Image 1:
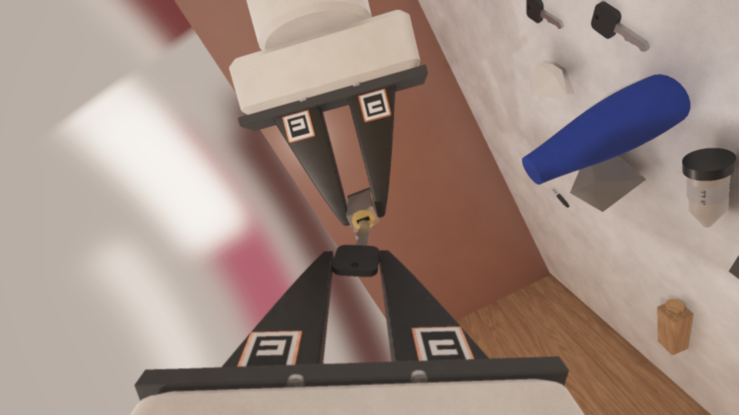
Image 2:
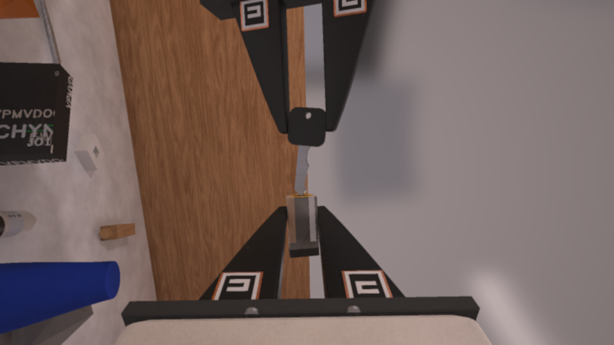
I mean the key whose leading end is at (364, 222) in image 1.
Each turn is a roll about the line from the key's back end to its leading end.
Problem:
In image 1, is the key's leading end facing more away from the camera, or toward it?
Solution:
away
